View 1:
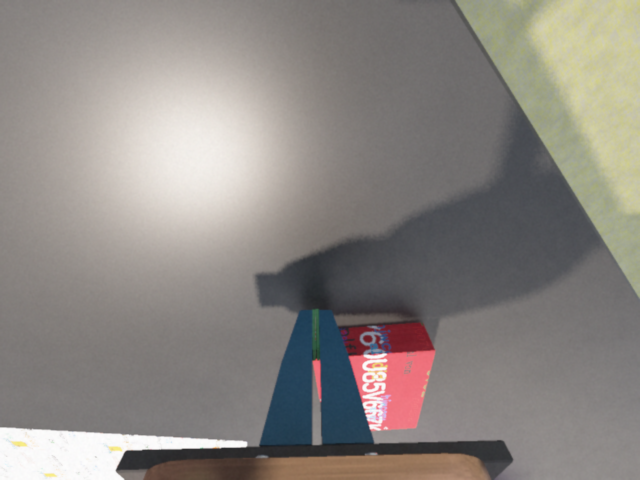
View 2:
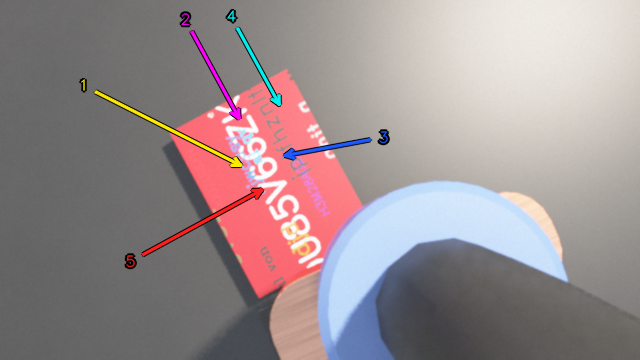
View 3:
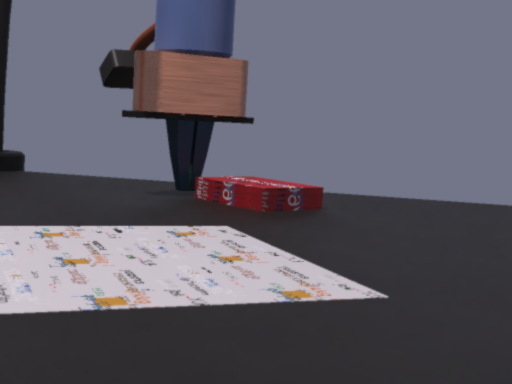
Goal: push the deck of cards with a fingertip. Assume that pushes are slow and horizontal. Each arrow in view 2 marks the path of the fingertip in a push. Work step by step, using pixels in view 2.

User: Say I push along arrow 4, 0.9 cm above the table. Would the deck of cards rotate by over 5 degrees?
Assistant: Center of mass: [274, 183]
Path: [237, 28] to [279, 104]
Looking along the push, its line passes 2.2 cm left of the center of mass.
Pushing on the left turns it clockwise.
Answer: Yes.
